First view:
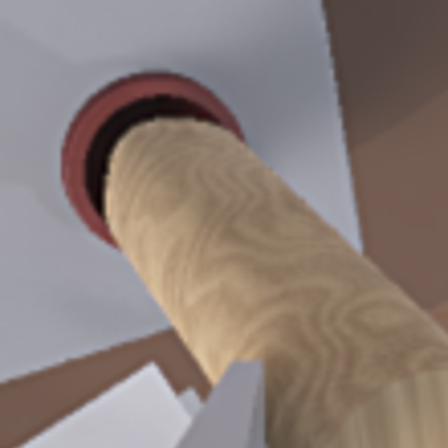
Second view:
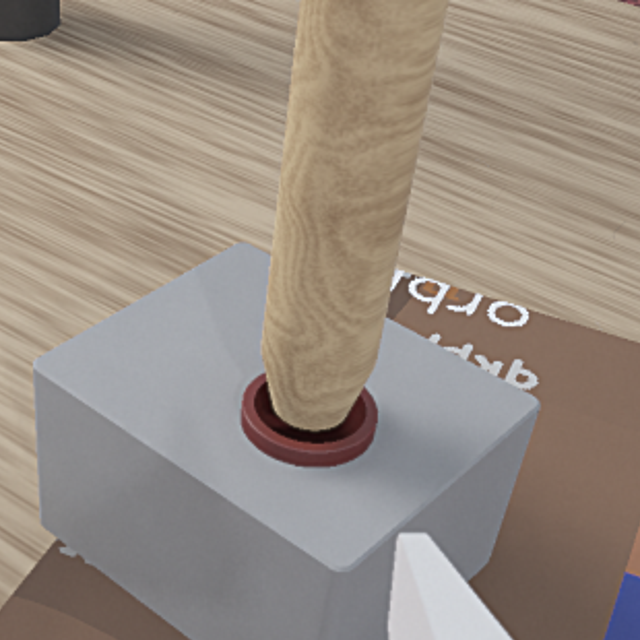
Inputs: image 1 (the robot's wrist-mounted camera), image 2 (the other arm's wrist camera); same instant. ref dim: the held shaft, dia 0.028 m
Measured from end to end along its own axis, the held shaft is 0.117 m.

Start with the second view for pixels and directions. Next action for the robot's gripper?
It's lined up and straight, so push it straight in.

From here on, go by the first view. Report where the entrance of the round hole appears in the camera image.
(159, 169)

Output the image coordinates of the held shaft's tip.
(160, 169)

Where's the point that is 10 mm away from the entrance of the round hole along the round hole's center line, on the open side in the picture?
(174, 186)

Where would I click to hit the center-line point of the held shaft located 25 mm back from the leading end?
(198, 214)

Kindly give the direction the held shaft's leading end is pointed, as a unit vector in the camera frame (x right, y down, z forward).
[-0.40, -0.39, 0.83]

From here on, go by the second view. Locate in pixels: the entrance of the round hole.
(310, 405)

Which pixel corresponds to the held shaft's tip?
(310, 405)

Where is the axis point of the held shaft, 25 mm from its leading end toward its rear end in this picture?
(323, 324)

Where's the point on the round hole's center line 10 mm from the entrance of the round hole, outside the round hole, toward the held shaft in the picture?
(315, 374)

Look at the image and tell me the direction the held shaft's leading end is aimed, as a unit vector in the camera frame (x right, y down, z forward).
[-0.03, 0.71, 0.70]

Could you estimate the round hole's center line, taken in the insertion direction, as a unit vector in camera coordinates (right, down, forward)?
[-0.04, 0.71, 0.70]

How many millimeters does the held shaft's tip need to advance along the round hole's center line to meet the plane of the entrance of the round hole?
0.2 mm

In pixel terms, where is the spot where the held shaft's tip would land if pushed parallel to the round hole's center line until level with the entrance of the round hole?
(310, 405)

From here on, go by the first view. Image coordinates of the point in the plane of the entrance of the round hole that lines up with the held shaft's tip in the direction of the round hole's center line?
(160, 169)
